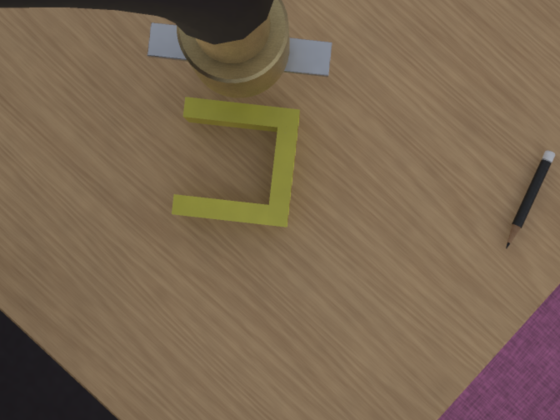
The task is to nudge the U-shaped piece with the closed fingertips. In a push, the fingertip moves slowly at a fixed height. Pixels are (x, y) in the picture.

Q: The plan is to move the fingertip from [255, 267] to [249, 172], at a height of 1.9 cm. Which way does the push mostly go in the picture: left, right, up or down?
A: up

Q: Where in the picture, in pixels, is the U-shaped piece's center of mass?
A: [249, 164]

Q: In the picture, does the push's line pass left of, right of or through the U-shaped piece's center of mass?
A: Through it

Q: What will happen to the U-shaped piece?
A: It slides along with almost no turn.
